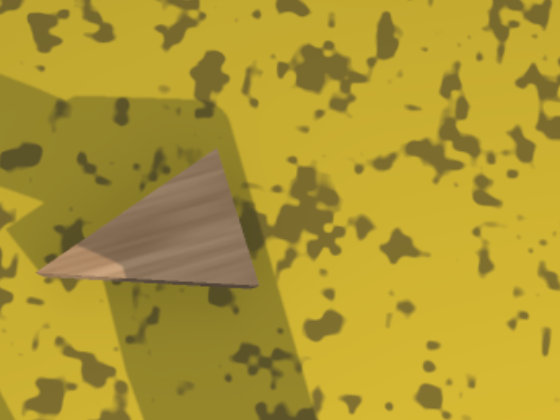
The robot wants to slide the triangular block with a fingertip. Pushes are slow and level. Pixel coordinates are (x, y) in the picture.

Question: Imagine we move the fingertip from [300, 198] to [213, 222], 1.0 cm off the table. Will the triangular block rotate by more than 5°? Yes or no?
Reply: No
